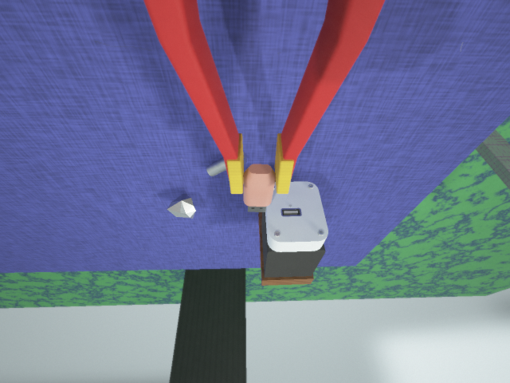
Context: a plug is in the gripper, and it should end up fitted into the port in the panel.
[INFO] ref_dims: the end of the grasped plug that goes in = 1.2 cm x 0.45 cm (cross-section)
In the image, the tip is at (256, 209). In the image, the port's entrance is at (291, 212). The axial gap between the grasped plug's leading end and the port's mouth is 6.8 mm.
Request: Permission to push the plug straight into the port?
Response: No. Swing the plug's tail end 3° left and 6° away from the camera, pivoting on its tip. Shift the plug 23.4 mm right and 5.7 mm away from the camera. Then push it straight in.
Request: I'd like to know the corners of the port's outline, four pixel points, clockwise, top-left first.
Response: (282, 209), (299, 209), (300, 215), (282, 215)
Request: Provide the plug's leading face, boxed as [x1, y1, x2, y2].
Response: [247, 205, 265, 212]
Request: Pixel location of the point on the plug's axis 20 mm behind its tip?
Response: (258, 194)
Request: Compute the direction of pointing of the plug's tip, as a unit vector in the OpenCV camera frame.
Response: [-0.03, 0.51, 0.86]
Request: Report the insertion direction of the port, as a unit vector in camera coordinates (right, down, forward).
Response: [-0.01, 0.60, 0.80]
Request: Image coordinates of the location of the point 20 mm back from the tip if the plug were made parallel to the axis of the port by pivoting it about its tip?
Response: (257, 190)
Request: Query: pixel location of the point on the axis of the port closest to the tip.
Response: (292, 206)
